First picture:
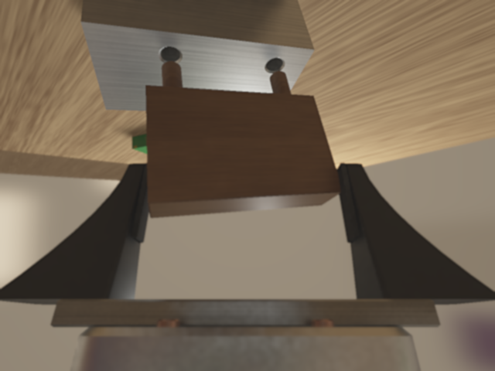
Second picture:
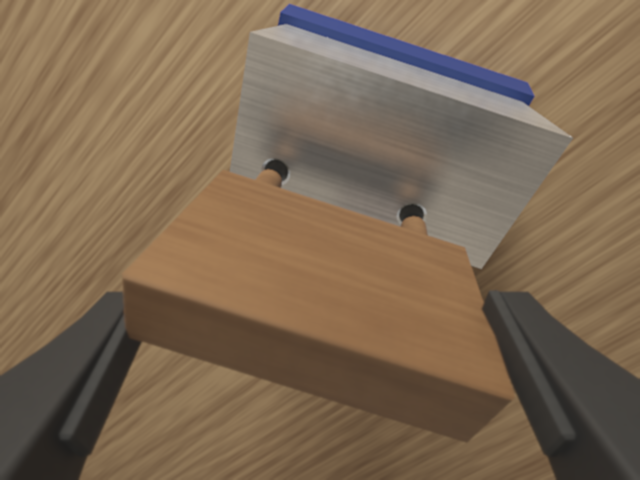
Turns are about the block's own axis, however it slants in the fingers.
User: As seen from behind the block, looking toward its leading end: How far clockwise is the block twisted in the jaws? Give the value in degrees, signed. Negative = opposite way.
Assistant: +15
